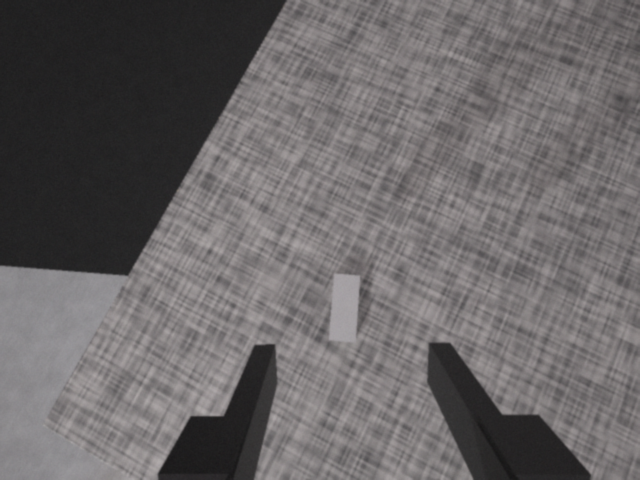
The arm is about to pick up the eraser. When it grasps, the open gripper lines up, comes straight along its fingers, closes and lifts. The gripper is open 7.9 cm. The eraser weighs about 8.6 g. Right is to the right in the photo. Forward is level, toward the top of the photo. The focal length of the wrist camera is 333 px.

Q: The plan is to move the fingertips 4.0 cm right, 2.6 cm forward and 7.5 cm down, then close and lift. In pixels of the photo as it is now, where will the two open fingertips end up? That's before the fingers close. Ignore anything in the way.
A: (346, 306) and (450, 305)

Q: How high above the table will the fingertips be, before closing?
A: 0.8 cm

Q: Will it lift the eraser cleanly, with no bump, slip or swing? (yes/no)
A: no

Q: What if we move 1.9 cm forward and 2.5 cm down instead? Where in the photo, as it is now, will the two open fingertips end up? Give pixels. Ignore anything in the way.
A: (284, 322) and (413, 320)

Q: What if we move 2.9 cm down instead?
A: (284, 352) and (413, 351)
